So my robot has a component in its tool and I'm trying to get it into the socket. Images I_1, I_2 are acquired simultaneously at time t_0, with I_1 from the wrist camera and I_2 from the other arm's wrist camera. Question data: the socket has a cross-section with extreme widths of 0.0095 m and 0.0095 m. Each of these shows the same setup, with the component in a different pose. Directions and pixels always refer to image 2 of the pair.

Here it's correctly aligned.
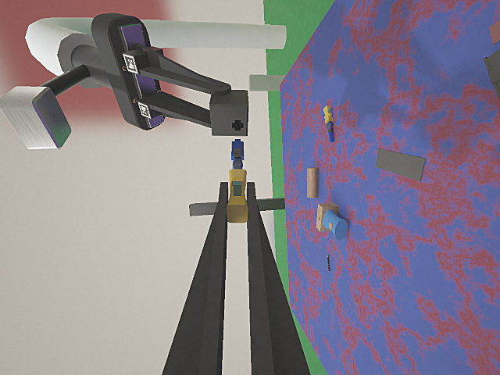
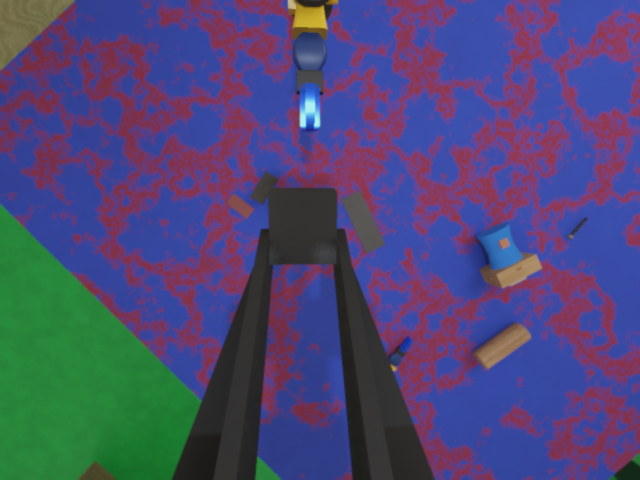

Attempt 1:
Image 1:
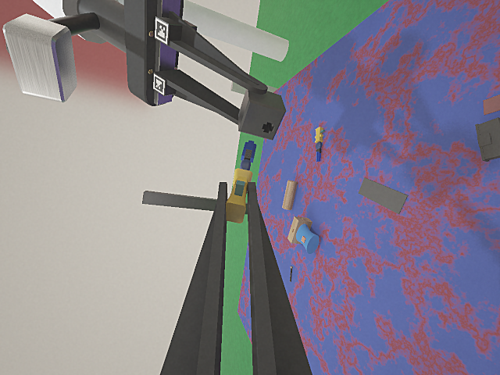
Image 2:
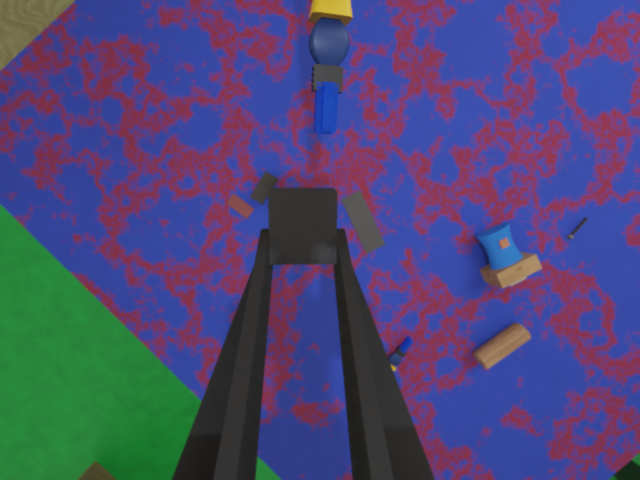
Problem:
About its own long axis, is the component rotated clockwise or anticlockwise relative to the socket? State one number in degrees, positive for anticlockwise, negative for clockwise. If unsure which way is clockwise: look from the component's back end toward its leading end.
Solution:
8
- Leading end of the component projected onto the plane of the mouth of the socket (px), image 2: (324, 188)

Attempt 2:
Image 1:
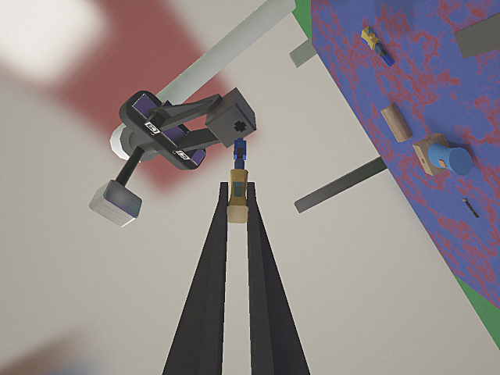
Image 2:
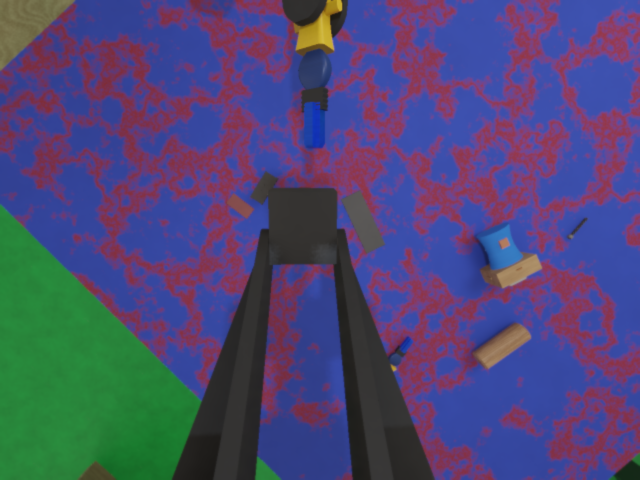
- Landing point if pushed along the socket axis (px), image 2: (314, 187)

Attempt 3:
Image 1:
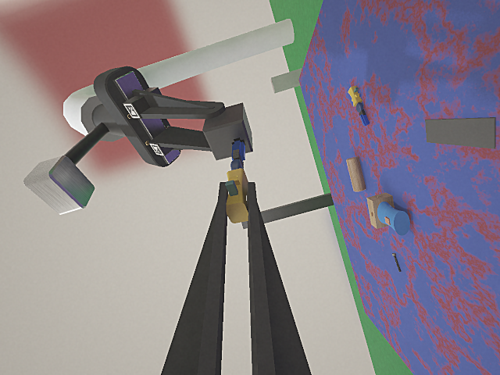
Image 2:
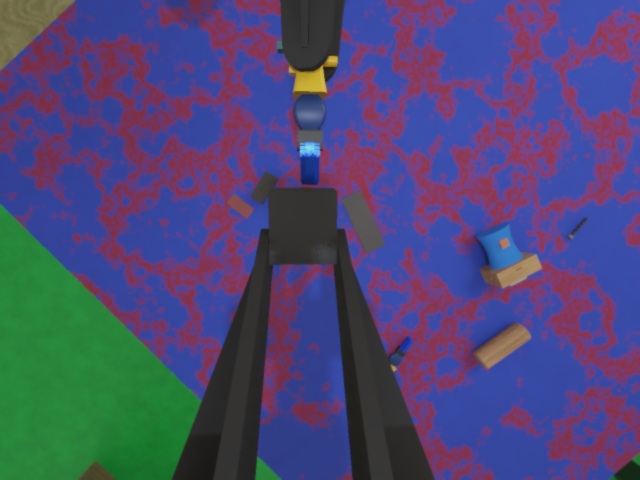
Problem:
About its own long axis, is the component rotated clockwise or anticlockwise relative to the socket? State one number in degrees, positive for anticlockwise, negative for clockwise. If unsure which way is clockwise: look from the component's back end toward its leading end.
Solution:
0
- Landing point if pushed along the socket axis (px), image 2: (309, 187)
